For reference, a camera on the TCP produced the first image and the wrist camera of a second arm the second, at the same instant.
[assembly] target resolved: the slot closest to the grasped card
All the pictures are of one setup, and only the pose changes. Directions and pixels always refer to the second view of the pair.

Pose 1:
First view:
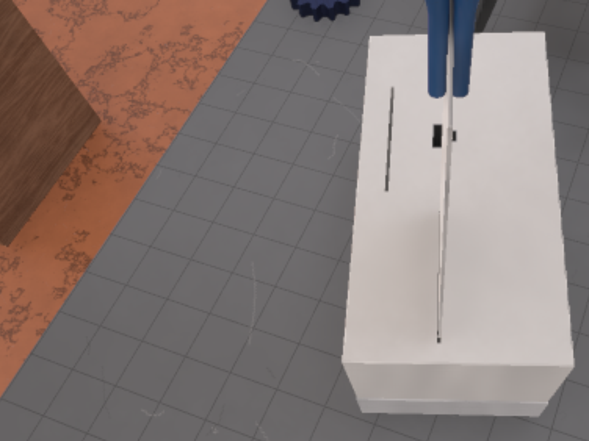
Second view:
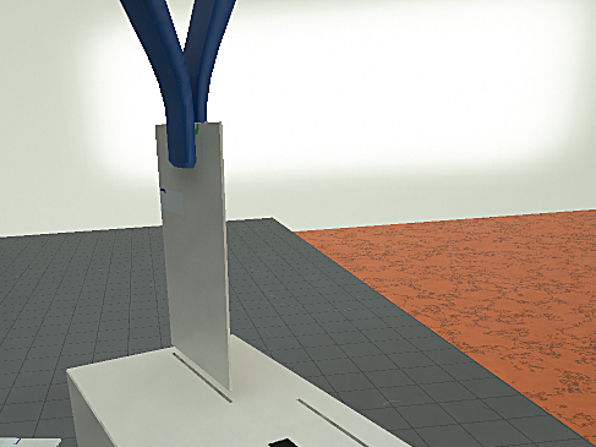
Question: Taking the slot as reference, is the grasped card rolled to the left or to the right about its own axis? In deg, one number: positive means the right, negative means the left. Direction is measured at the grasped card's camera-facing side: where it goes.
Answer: 0

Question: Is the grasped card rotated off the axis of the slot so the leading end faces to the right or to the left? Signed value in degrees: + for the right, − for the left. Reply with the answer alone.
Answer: 0

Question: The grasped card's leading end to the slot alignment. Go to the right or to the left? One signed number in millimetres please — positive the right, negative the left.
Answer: 0

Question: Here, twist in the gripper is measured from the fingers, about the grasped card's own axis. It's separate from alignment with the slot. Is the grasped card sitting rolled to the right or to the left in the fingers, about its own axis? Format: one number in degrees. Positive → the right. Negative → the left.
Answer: 0

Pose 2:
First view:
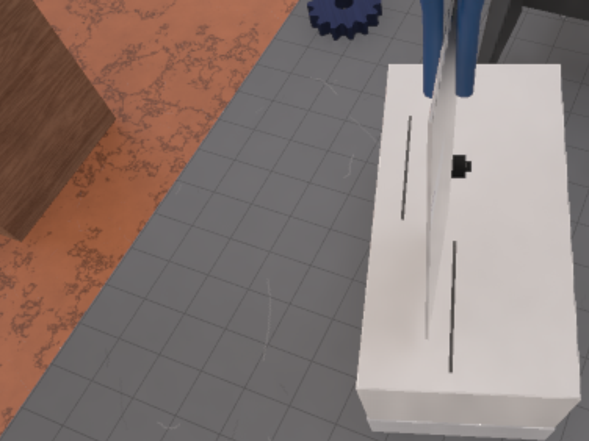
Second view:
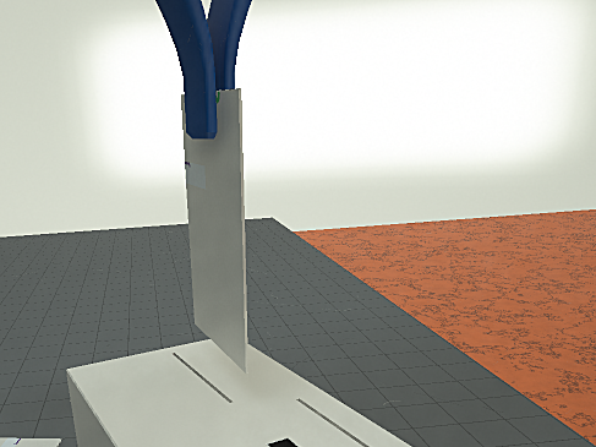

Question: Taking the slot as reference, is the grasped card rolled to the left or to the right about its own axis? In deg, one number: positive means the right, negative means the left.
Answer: -6

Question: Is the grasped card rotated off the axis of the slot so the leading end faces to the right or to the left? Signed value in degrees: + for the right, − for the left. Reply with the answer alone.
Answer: 0

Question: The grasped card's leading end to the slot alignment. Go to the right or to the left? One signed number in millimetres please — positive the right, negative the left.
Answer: -8

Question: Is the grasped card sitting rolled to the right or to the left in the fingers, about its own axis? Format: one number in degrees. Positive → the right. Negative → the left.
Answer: -7

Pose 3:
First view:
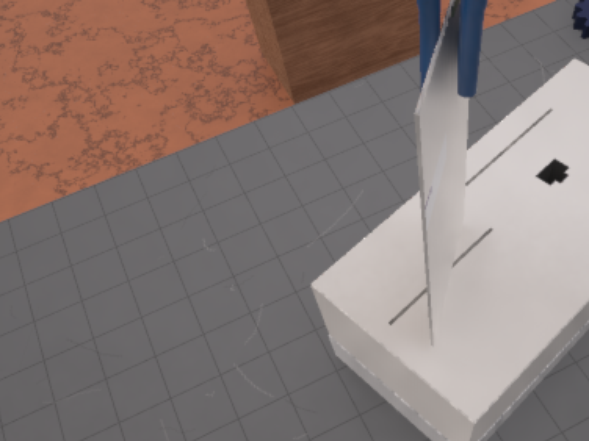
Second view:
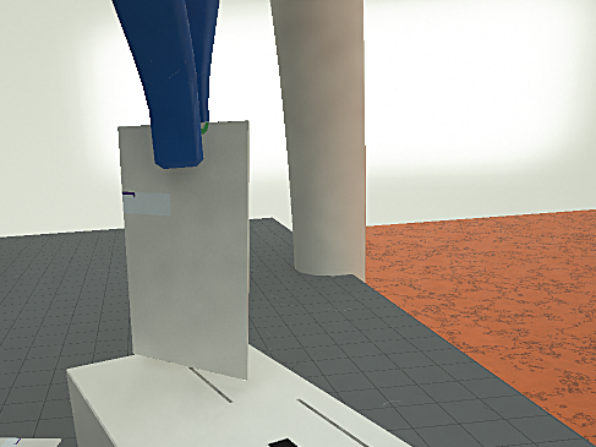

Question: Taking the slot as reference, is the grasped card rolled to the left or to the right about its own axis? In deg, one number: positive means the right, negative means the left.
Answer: 30

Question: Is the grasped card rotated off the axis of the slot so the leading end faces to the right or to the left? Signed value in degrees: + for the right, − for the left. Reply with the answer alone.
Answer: -2

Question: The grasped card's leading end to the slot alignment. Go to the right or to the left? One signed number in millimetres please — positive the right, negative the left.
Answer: 5

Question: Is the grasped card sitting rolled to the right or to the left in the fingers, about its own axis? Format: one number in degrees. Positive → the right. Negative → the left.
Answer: -11

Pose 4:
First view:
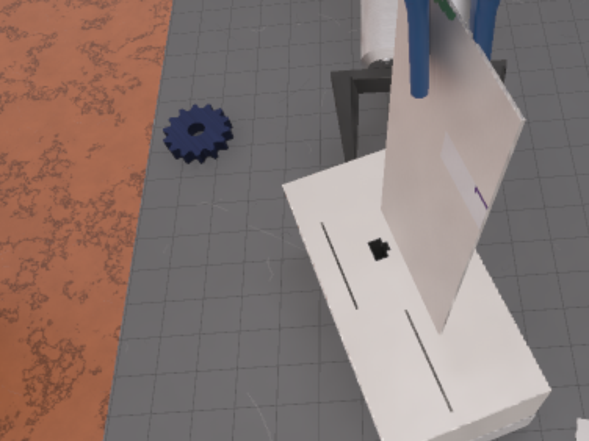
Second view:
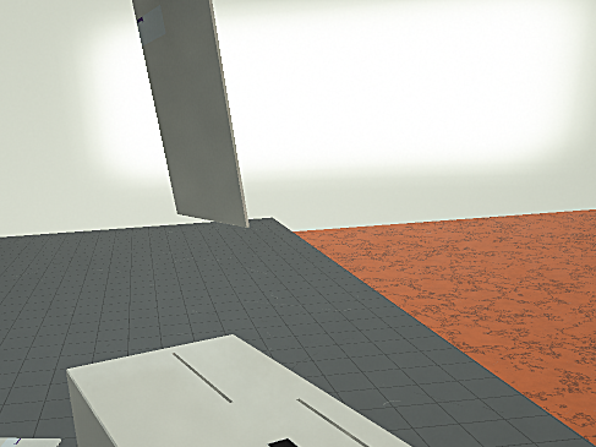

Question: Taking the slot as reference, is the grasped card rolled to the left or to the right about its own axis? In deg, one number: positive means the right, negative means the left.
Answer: 0

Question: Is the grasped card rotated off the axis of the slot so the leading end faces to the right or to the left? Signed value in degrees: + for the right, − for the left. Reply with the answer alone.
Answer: 8

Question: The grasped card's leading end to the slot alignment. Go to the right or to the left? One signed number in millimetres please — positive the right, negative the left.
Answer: -6

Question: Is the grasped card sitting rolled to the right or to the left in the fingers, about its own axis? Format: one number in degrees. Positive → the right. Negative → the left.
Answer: 24

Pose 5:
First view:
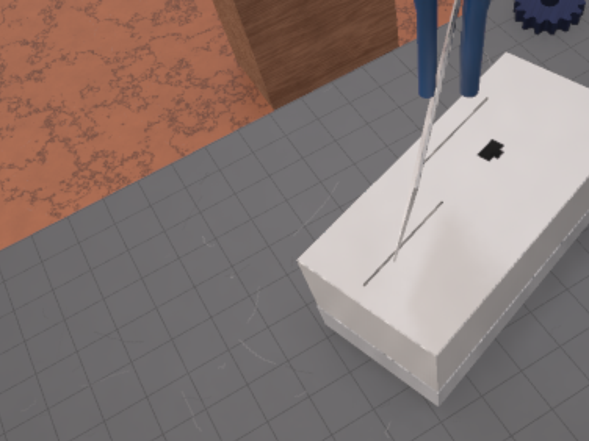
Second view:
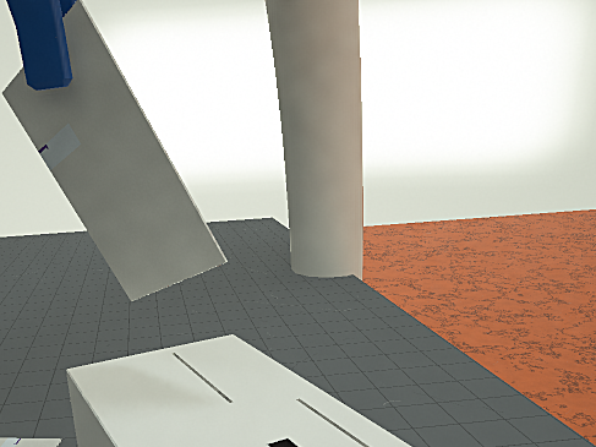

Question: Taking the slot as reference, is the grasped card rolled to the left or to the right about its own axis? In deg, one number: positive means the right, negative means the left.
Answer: 26

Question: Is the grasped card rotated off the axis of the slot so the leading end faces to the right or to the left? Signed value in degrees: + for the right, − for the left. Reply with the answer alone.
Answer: 27

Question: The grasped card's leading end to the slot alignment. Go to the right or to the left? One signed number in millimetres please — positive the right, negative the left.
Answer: 7

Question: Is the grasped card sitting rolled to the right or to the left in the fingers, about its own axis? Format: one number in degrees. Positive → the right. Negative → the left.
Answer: -12

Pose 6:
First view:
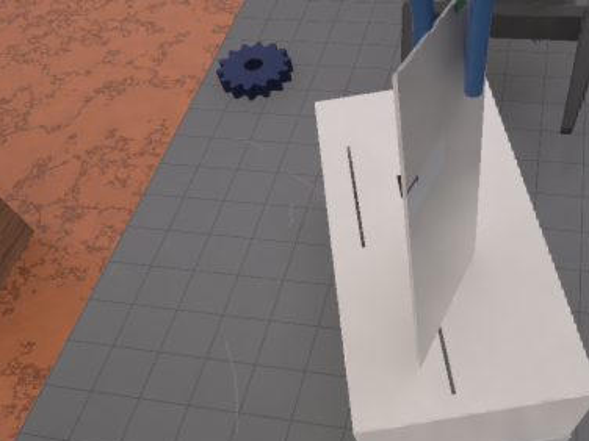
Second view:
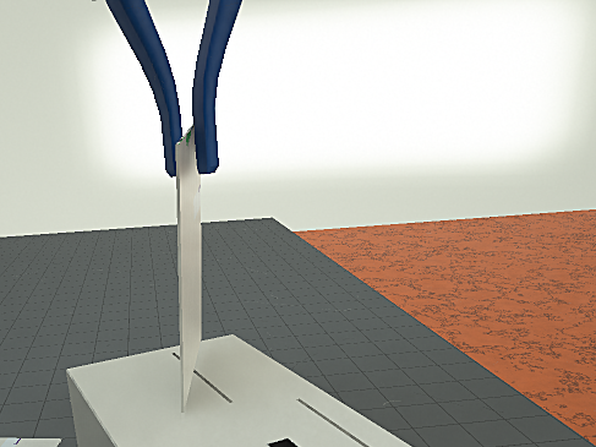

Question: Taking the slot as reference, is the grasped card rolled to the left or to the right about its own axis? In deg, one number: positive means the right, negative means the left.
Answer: -31

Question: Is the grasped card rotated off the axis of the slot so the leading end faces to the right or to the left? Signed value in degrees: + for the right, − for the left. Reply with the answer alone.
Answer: -3

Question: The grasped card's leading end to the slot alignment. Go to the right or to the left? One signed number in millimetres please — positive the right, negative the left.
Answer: 3

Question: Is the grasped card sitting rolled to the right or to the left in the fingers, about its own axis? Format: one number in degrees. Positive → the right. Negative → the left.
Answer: -20
